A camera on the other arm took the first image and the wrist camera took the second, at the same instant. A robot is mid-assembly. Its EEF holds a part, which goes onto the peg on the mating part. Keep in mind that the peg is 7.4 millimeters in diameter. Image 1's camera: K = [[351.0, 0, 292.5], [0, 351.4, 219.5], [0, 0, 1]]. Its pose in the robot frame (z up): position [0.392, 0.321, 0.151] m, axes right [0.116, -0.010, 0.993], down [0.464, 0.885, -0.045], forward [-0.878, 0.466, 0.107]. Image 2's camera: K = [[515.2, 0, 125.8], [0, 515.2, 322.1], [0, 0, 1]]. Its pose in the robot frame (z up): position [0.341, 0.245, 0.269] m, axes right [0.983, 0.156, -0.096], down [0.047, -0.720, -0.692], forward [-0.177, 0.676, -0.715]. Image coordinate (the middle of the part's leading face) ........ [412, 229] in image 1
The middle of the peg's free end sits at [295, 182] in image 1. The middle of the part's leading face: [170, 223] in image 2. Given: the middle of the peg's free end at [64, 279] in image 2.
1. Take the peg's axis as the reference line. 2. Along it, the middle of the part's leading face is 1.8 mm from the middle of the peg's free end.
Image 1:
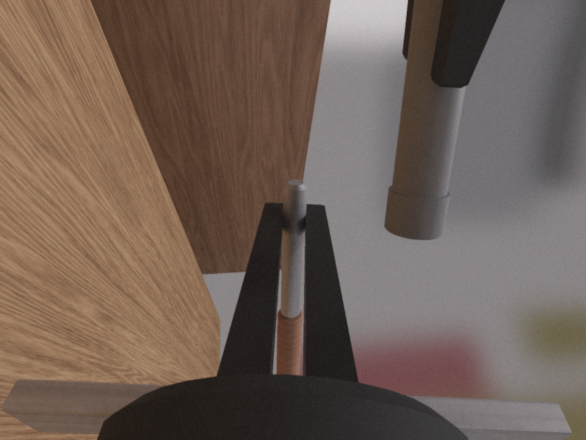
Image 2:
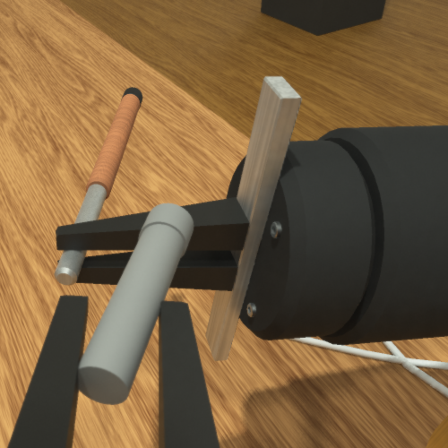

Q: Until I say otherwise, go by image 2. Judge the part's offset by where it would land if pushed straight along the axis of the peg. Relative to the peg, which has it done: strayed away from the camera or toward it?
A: toward
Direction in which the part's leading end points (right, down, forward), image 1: [-0.02, 0.94, 0.33]
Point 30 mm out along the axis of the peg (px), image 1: [300, 77]
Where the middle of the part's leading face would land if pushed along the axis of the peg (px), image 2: [171, 219]
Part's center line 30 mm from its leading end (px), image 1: [433, 88]
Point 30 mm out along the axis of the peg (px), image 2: [38, 349]
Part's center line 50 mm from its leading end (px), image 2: [112, 358]

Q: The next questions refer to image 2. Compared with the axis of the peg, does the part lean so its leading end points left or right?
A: Right
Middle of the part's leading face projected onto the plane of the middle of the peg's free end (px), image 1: [411, 236]

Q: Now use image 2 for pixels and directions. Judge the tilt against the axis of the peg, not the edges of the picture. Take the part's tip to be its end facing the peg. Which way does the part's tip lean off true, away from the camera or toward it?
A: Toward

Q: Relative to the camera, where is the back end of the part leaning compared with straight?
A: Away from the camera

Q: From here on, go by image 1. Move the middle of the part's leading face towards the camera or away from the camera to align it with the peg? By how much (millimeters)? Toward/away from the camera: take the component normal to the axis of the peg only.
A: Away, 26.2 mm

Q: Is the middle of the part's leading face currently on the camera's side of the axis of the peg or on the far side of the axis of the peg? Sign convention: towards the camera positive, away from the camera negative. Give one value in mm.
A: 26.2
